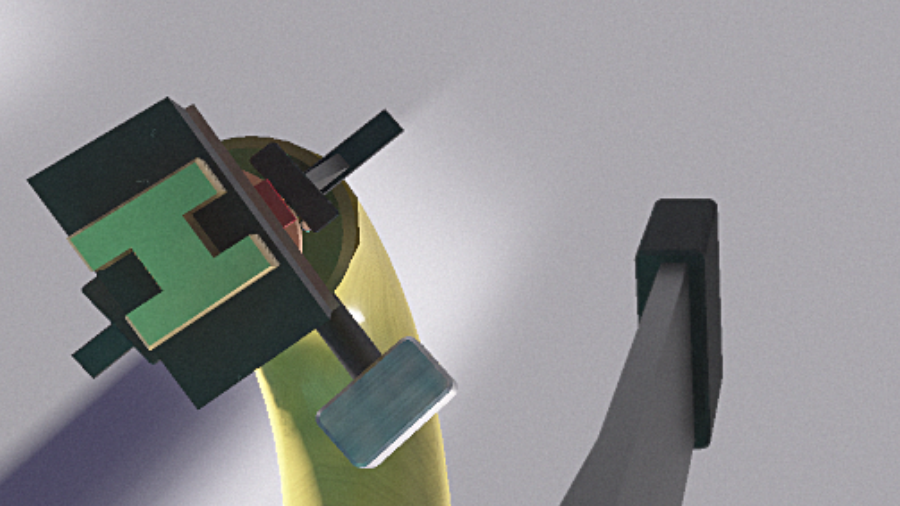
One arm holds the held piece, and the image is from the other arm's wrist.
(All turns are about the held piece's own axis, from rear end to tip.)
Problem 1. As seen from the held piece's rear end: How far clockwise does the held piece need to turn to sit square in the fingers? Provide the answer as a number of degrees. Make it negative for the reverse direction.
6
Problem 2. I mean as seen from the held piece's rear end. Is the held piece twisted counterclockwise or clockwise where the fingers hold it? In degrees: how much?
counterclockwise, 6 degrees
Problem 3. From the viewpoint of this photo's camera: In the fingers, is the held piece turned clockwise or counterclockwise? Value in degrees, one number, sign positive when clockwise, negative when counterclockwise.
6
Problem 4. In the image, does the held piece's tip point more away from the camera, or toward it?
toward
